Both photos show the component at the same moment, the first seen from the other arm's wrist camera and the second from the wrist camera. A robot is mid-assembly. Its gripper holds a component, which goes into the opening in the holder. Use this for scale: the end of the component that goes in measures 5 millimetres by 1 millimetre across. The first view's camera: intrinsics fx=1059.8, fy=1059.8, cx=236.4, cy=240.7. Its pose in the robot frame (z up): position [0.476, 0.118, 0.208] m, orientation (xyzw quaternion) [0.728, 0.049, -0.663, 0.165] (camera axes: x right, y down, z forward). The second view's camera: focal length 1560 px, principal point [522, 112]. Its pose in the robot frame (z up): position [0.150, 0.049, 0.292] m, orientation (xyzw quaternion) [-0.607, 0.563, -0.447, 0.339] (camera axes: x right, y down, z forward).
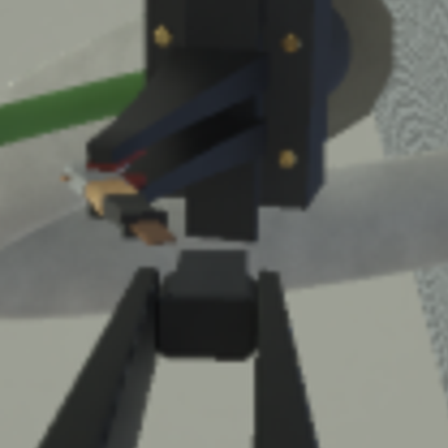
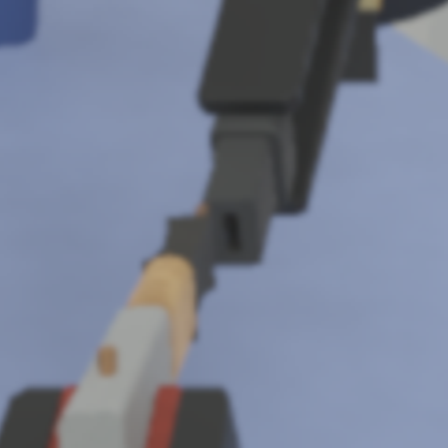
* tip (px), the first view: [163, 242]
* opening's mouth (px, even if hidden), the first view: [214, 268]
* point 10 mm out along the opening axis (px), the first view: [217, 247]
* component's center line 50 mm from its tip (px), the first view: [102, 187]
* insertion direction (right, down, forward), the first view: [-0.03, 0.31, -0.95]
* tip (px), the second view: [205, 221]
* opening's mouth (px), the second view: [231, 233]
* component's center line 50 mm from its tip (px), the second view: [137, 373]
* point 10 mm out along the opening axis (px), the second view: [219, 282]
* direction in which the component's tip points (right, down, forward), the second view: [-0.09, -0.18, 0.98]
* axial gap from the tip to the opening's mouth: 10 mm
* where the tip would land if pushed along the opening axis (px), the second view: [219, 173]
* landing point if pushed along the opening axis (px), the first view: [157, 262]

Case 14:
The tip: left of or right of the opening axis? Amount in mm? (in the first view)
left, 9 mm

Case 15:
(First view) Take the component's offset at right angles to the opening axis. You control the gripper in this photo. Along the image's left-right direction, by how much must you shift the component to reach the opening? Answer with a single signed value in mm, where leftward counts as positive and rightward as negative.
-9 mm

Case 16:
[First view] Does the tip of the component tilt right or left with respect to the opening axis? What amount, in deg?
right, 18°

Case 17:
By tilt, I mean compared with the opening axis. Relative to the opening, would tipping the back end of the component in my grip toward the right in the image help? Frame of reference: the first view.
Yes

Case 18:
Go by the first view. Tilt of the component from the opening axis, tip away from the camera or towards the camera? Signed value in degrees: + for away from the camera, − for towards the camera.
-9

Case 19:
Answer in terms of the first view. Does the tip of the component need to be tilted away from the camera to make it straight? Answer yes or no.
yes
